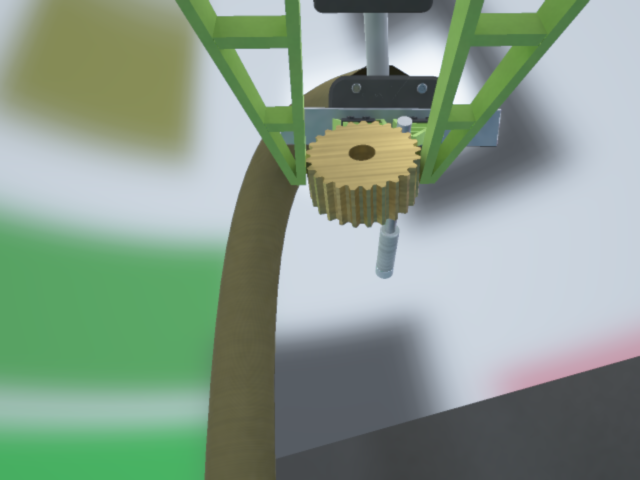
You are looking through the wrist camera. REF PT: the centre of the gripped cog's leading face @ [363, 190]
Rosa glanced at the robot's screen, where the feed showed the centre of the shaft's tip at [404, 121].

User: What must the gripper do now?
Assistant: Swing the gripped cog's rear end 4.7 degrees to the right and 5.8 degrees toward the viewer, pivoting on its leading end. Shift the gripped cog 9 mm to the right and 67 mm away from the viewer. Then push it straight on.
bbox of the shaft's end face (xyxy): [397, 116, 412, 125]
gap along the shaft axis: 33 mm
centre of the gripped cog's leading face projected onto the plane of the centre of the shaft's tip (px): [358, 272]
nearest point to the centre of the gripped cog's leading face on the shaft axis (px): [416, 33]
